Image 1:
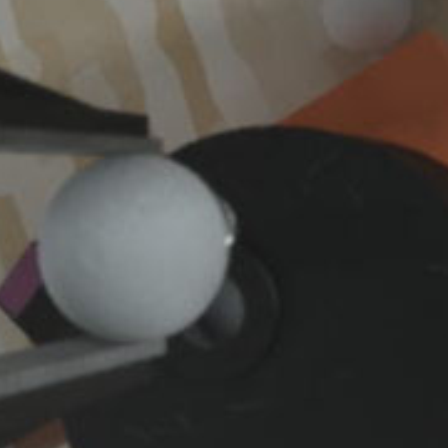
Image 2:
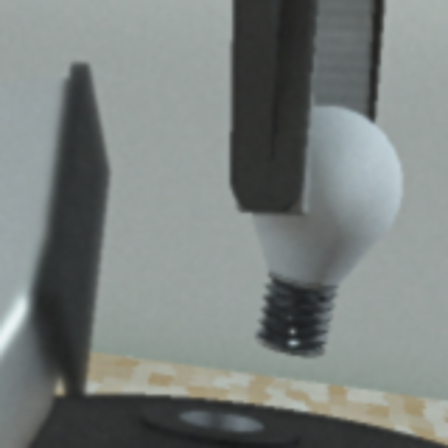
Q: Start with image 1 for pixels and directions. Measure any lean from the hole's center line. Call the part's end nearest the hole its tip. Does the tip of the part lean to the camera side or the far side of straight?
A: It leans to the far side, by 4°.

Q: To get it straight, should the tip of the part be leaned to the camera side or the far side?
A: Lean it 4° to the camera side.

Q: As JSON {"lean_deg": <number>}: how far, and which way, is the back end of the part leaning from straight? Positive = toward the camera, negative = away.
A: {"lean_deg": 4}

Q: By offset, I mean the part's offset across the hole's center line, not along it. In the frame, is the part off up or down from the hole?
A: up

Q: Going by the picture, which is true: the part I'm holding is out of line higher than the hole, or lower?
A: higher

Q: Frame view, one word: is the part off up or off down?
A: up

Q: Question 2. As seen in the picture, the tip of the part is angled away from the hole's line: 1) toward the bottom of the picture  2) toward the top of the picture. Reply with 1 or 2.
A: 2

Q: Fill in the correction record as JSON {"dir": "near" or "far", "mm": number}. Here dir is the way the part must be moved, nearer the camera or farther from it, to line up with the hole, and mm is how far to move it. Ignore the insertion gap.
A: {"dir": "far", "mm": 6.7}
